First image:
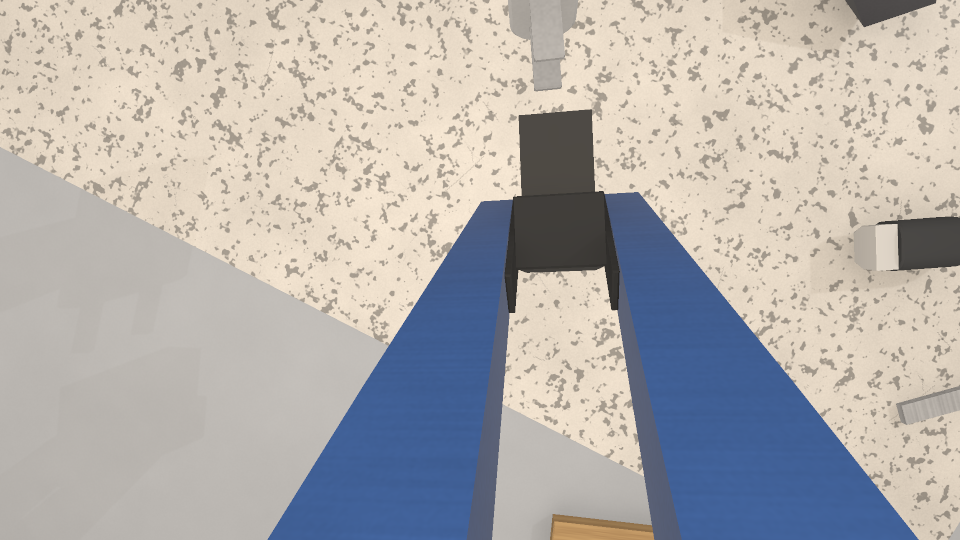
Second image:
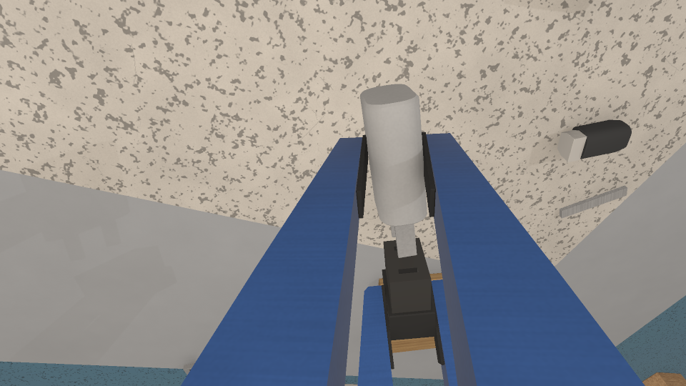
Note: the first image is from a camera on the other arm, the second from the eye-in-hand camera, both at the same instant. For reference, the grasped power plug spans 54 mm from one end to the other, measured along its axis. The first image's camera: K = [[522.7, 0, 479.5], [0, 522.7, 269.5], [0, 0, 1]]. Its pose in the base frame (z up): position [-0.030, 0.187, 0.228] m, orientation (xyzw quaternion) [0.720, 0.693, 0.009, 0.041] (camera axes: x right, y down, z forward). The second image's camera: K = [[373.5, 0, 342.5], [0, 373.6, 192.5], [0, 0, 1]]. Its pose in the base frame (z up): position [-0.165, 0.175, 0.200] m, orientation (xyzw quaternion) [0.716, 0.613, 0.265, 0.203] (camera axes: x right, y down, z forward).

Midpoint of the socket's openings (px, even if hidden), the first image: (555, 128)
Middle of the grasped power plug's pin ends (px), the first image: (548, 75)
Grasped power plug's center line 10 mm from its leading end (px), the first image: (545, 33)
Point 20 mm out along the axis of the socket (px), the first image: (551, 41)
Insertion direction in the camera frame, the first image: [0.03, 1.00, -0.04]
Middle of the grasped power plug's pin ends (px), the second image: (403, 245)
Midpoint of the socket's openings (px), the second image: (405, 258)
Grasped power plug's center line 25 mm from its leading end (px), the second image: (397, 183)
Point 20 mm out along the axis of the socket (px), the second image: (403, 217)
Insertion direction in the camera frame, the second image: [0.12, 0.83, 0.54]
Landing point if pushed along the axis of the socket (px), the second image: (404, 266)
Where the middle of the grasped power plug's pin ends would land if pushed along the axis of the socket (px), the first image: (550, 123)

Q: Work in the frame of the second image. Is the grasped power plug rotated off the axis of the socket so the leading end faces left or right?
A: Right

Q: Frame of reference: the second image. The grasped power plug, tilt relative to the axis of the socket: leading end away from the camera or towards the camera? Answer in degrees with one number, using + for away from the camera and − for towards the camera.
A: -6

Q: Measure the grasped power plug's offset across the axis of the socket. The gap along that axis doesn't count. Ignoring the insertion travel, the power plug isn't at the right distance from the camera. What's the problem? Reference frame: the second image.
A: It's too close to the camera.

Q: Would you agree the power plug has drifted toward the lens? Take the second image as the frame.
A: Yes

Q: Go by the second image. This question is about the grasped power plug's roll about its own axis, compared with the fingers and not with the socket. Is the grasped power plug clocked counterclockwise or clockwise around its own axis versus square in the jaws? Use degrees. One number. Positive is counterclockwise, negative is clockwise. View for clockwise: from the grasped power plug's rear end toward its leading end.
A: 9

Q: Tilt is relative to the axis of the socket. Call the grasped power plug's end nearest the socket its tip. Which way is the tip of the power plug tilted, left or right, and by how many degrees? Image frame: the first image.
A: Right, 2 degrees

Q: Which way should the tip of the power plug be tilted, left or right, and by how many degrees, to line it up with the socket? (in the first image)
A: Left, 2 degrees
